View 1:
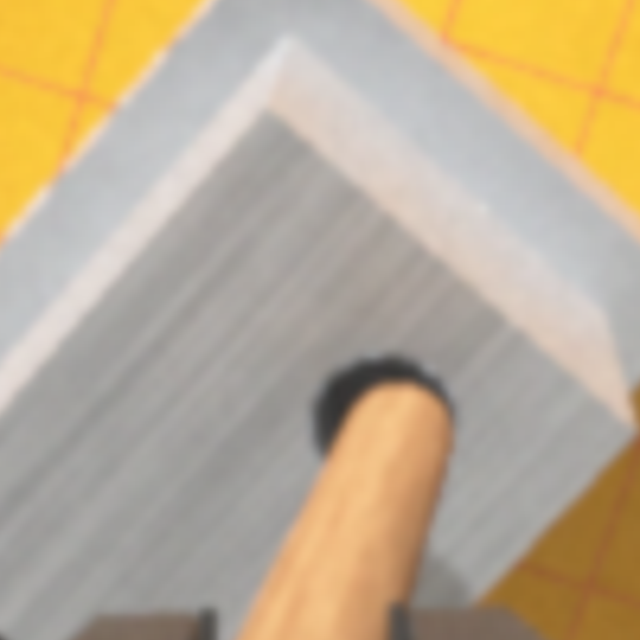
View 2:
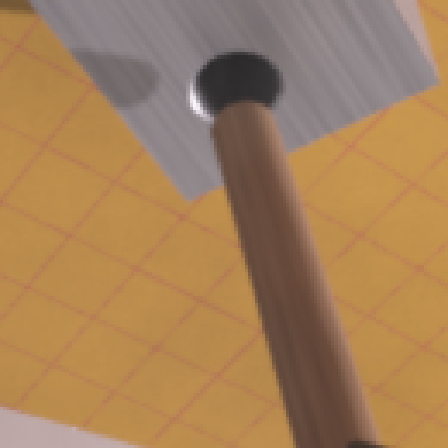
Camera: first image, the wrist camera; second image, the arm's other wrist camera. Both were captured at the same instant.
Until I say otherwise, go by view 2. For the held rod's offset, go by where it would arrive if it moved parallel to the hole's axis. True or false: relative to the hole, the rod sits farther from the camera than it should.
True
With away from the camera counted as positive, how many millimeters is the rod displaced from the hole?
1 mm
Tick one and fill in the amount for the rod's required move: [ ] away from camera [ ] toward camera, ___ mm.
Toward camera, 1 mm
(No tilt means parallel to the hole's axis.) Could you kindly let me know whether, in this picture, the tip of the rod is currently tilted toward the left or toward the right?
The tip is tilted toward the left.
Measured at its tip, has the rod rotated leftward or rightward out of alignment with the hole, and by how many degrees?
Leftward, 6°
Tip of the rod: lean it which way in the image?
Right
